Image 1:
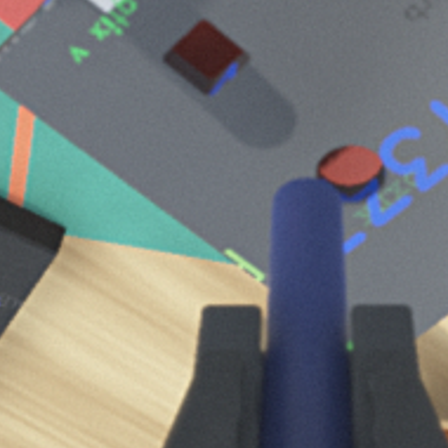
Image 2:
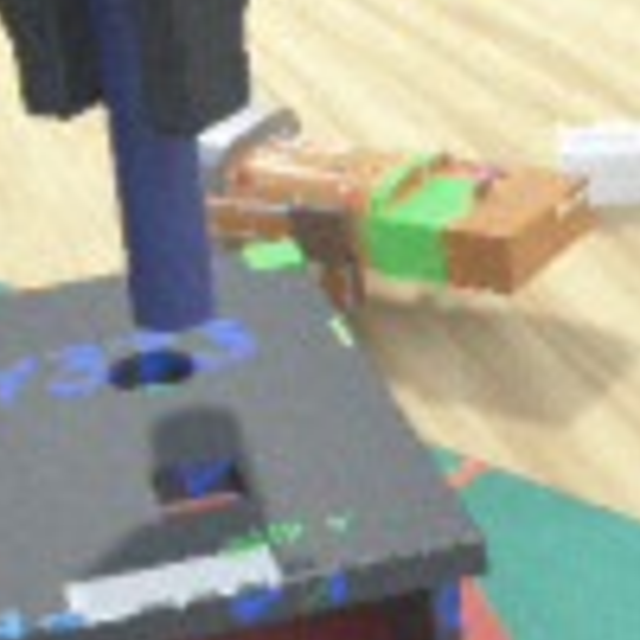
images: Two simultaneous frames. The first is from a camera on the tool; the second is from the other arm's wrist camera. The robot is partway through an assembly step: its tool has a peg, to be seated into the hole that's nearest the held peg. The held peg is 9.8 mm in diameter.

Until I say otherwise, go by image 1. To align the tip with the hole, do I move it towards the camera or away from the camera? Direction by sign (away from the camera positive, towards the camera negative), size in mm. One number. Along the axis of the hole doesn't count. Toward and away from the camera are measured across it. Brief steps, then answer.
Image 1: tip at (307, 205), hole at (350, 175)
Image 2: tip at (175, 314), hole at (151, 370)
Let g be the gap along the axis, d the offset away from image 1's camera, and s the offset to the right in image 1
s ≈ -6.3 mm
In image 1 it looks 3.7 mm out along the axis: 0.61 g + 0.79 d + 0.03 s = 3.7
In image 2 it looks 5.9 mm out along the axis: 0.9 g + 0.35 d + 0.27 s = 5.9
Solving: g = 9.3 mm, d = -2.3 mm
Final answer: 2.3
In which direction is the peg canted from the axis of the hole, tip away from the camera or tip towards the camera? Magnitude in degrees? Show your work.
If it were straight, the peg would be seen about 40° from end-on
It's seen about 40° from end-on
Its rear end leans 40 - 40 = 0°
Final answer: 0 degrees
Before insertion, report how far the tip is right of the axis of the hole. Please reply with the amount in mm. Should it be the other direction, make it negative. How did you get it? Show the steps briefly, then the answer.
Tip at (307, 205), hole at (350, 175)
Gap along the axis ≈ 9.3 mm
Pushed straight in, it lands at (307, 163)
Its miss has a component of 42.9 px left
Scale that way ≈ 6.76 px/mm
Offset = 42.9 / 6.76 = 6.3 mm
Final answer: -6.3
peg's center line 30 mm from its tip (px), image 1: (306, 392)
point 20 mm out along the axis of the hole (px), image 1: (357, 274)
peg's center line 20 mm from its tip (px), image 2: (154, 146)
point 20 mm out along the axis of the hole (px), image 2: (128, 212)
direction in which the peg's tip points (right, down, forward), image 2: [0.09, 0.87, 0.48]
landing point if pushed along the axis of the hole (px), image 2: (185, 387)
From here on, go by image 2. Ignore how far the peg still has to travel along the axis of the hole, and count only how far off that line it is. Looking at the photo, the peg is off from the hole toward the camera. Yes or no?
Yes
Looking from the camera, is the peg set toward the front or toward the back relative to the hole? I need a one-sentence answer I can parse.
It is set toward the front.
